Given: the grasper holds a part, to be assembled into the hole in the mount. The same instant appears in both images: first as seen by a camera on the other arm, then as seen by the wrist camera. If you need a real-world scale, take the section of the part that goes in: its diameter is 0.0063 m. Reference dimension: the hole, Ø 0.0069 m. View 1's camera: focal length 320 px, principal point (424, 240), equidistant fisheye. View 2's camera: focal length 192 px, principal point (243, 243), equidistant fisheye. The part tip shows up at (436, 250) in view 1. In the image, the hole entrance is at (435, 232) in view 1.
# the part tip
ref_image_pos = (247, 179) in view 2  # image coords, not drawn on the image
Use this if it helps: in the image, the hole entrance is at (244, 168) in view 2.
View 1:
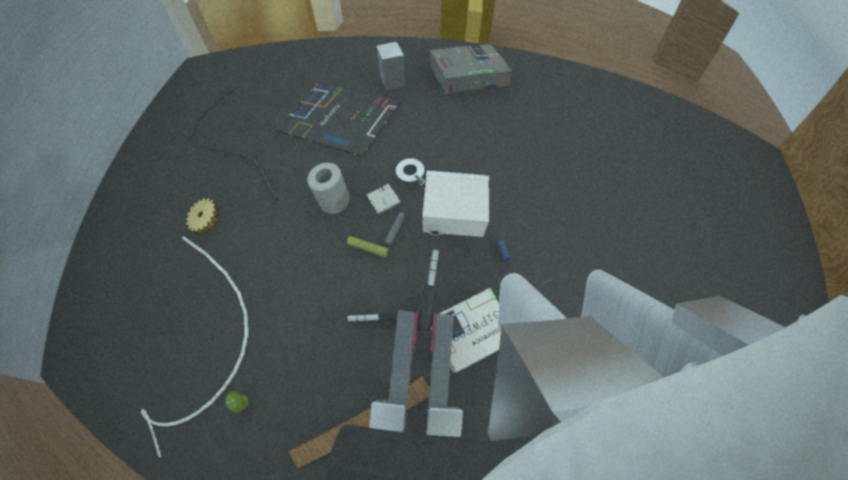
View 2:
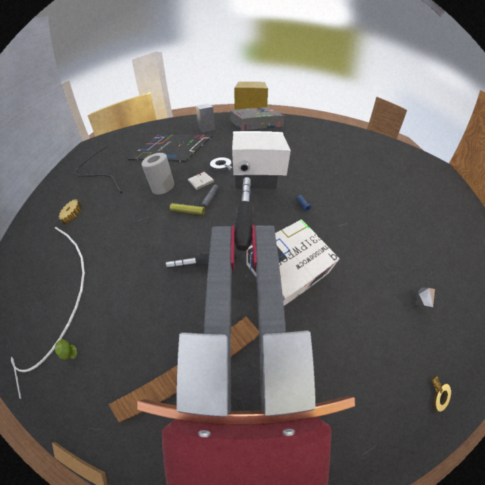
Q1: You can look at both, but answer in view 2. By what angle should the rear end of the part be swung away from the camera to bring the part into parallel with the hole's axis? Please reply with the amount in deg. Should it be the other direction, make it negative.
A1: -7
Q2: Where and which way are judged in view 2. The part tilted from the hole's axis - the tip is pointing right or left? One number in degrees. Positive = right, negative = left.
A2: 4
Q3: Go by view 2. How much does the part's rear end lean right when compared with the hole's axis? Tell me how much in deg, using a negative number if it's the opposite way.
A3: -4
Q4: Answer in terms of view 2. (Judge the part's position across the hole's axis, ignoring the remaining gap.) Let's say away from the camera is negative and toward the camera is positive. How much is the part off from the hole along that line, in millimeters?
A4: -2.7 mm
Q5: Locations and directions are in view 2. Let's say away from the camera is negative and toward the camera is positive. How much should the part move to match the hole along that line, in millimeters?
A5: +2.7 mm
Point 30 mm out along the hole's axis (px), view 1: (432, 267)
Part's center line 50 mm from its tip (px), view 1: (426, 311)
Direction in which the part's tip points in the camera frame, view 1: [0.16, -0.94, 0.30]
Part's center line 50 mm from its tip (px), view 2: (243, 228)
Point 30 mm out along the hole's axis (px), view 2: (245, 188)
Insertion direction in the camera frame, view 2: [-0.01, -0.82, 0.57]
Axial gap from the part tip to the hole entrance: 14.3 mm
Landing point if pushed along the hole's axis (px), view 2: (246, 170)
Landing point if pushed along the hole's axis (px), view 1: (437, 234)
